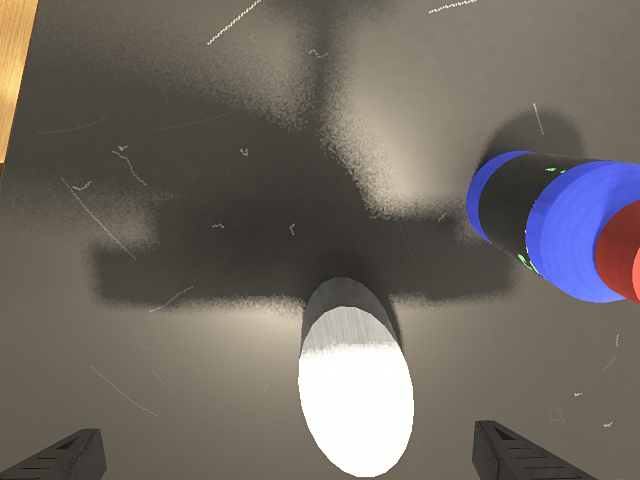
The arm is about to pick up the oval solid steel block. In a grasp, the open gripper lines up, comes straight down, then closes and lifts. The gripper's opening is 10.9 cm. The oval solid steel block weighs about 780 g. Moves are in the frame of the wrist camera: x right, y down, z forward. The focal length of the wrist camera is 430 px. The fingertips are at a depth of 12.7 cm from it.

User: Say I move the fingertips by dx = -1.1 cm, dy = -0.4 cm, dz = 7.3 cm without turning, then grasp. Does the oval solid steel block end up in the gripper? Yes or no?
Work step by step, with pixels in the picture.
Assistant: Open fingertips: [159, 364] and [393, 359]
Their height above the table: 1.0 cm
Way in: a finger hits the oval solid steel block at [403, 404].
Answer: No

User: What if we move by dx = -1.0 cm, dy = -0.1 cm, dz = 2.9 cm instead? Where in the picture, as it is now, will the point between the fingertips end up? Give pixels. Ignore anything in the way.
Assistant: [266, 402]

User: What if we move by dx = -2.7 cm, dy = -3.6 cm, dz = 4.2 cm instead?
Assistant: [227, 302]

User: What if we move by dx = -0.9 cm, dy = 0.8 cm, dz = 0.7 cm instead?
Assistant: [262, 460]
